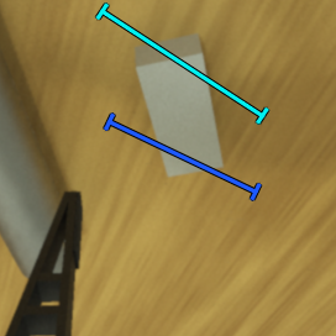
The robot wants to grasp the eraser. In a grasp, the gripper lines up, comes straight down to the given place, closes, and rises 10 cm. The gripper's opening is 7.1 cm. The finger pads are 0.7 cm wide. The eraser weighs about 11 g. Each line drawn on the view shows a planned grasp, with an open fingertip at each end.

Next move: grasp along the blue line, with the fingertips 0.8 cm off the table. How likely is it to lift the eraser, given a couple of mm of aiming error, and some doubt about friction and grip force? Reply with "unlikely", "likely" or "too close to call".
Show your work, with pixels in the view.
Open fingertips: (109, 121) and (255, 191)
Way in: clear.
The fingers overlap it by 0.4 cm from their tips.
They meet a corner or a slope.
That's too steep for friction to hold.
Answer: unlikely
